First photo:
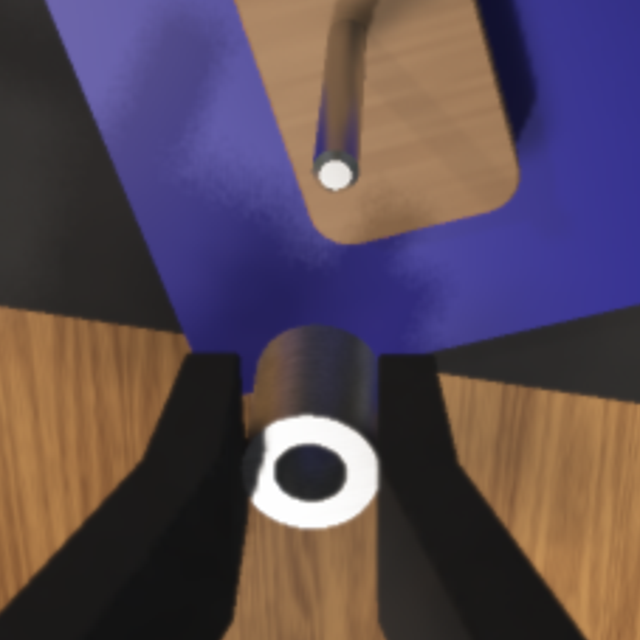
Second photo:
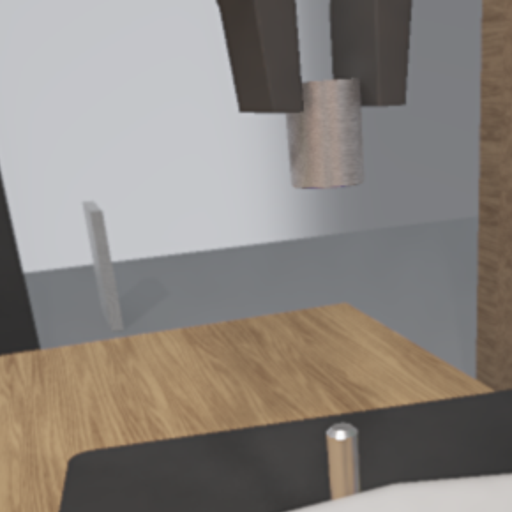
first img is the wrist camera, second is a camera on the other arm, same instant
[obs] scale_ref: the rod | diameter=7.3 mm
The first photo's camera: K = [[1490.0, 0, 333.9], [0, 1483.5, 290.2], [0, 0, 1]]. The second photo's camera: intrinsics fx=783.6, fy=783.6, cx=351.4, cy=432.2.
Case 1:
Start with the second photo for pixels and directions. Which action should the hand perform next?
It's lined up and straight, so slide it straight on.
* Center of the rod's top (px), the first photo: (335, 175)
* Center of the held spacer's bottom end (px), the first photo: (318, 376)
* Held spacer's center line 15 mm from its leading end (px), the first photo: (312, 450)
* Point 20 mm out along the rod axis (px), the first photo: (330, 237)
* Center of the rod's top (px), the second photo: (341, 427)
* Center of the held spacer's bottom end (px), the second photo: (327, 183)
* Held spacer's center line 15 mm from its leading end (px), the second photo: (322, 104)
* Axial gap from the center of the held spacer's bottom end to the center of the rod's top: 54.6 mm
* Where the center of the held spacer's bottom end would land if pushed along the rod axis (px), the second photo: (342, 427)
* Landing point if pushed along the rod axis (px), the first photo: (335, 176)
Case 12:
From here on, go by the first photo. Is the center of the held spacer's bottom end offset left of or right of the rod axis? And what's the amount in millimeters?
0.0 mm
